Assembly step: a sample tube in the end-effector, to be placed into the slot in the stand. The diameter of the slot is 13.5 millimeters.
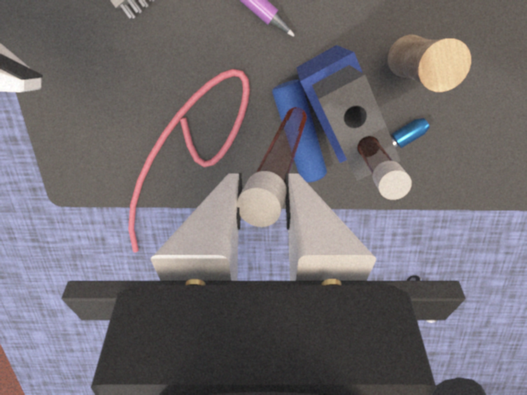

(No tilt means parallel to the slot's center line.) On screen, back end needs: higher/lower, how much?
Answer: Higher, 3°

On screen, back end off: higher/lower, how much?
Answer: Lower, 3°

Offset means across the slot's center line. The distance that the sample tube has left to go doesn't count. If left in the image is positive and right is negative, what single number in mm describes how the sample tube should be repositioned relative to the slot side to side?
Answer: -35.0 mm

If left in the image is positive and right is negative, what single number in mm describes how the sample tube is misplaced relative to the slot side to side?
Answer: +35.0 mm

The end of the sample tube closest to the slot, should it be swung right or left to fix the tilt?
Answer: It should be swung left.

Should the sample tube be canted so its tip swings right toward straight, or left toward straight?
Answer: Left

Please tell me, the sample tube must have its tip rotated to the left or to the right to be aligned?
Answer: To the left.
